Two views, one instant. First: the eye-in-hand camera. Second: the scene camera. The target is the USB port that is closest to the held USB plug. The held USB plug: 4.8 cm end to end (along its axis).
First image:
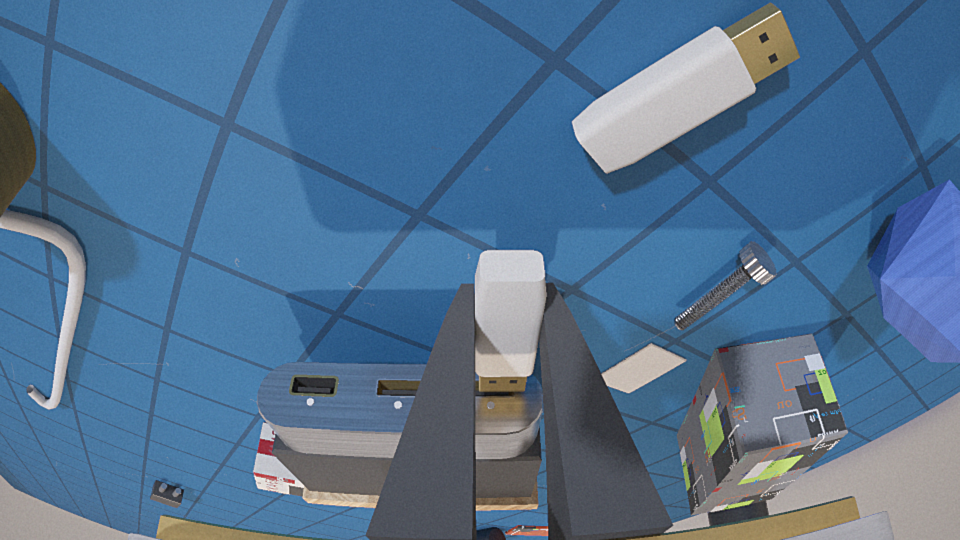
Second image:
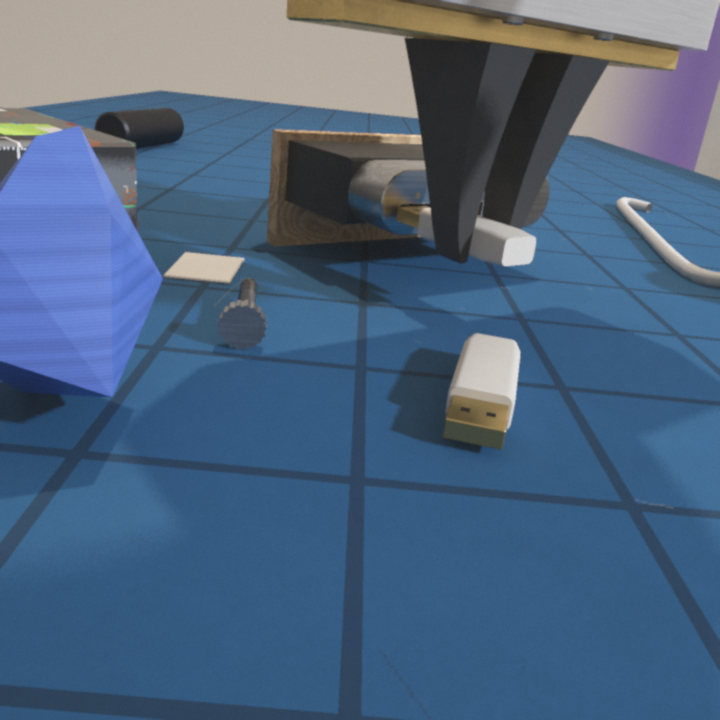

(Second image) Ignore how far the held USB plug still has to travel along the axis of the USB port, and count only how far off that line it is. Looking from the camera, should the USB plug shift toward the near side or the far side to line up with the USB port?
Far side
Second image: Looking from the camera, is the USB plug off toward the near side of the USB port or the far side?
Near side
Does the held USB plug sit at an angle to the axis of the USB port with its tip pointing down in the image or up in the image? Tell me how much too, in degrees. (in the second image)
0°
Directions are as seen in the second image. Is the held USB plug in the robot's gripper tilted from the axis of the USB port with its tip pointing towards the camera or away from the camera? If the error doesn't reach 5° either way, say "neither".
neither
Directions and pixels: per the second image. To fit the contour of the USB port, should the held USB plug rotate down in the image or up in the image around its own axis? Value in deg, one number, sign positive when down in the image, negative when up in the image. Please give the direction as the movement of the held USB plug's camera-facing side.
0
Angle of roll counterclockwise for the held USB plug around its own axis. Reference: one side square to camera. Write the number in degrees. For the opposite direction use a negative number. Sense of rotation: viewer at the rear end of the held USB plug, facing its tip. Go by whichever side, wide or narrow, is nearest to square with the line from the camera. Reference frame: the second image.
16
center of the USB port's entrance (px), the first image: (490, 388)
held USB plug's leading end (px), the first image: (501, 384)
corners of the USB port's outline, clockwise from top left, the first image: (467, 380), (513, 380), (513, 395), (467, 396)
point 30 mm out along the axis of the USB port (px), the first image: (491, 324)
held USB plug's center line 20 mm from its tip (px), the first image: (505, 344)
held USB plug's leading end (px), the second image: (411, 213)
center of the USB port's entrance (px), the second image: (415, 211)
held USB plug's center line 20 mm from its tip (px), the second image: (451, 227)
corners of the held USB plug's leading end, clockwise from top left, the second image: (397, 206), (426, 205), (424, 219), (395, 220)
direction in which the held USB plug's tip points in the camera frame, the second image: [-0.56, -0.36, 0.74]
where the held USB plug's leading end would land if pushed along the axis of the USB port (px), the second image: (407, 212)
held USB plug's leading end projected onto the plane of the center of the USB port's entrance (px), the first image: (501, 387)
